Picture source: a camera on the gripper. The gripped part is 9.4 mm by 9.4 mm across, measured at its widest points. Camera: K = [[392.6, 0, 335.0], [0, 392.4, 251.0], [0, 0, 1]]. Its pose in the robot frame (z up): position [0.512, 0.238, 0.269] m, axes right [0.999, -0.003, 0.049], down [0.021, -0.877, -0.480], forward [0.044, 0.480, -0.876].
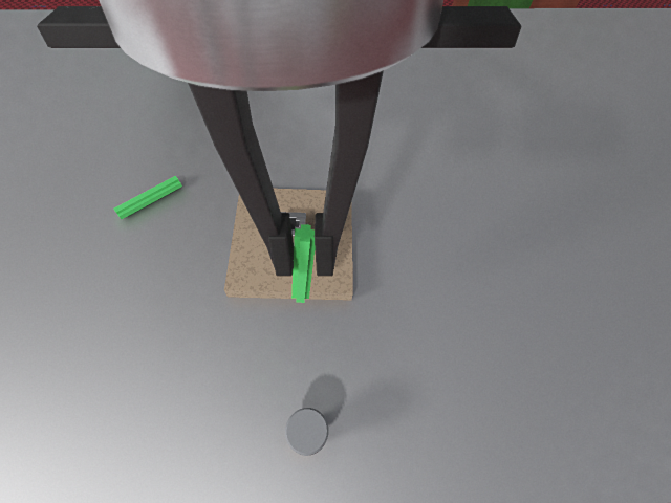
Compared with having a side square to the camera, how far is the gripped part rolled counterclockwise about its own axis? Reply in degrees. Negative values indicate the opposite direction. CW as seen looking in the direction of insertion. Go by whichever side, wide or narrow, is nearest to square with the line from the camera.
+1
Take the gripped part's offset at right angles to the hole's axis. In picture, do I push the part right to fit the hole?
No
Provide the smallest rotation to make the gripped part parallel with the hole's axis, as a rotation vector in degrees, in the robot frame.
[8, -4, 0]
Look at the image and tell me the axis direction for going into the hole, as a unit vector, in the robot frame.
[0.00, 0.00, -1.00]
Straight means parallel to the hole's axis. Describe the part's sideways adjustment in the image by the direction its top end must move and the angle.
Left, 5°
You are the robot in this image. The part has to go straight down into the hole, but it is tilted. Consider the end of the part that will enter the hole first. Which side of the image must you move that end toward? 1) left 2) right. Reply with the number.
2
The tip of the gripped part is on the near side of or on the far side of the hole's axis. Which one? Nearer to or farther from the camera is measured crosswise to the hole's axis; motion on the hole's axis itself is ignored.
near side
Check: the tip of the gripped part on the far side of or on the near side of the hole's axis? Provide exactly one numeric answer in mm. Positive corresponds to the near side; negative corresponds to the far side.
+70.9
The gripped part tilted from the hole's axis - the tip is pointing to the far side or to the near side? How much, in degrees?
near side, 7°
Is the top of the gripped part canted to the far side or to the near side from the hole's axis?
far side
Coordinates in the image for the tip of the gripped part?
(300, 294)
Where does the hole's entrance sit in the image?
(291, 223)
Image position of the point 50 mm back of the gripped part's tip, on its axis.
(305, 237)
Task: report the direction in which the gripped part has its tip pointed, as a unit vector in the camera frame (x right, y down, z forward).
[-0.11, 0.59, 0.80]
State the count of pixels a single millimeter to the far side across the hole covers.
1.2
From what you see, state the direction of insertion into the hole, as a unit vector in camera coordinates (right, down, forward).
[-0.05, 0.48, 0.88]
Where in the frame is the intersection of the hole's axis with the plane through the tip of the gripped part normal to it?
(288, 190)
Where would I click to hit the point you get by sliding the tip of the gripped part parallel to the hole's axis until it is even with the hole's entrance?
(302, 318)
